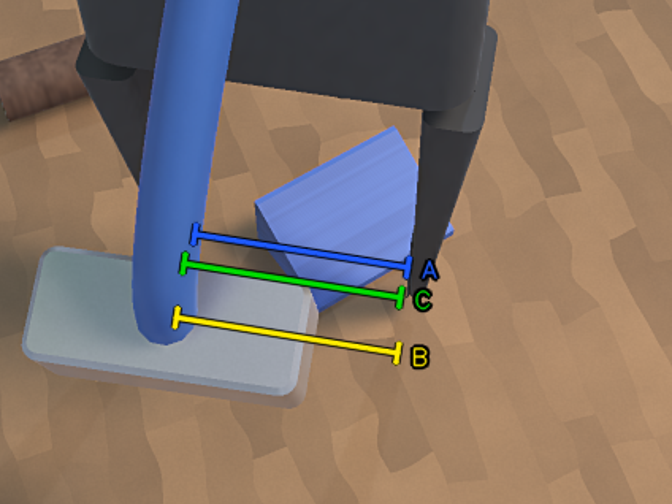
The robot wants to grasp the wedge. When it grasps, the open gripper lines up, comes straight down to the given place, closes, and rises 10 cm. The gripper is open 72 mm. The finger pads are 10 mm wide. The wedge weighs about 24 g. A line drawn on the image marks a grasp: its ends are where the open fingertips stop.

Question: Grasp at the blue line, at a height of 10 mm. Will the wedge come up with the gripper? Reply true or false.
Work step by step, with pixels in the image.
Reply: Open fingertips: [194, 234] and [407, 267]
Way in: clear.
The fingers overlap it by 10 mm from their tips.
They meet a corner or a slope.
That's too steep for friction to hold.
Answer: false
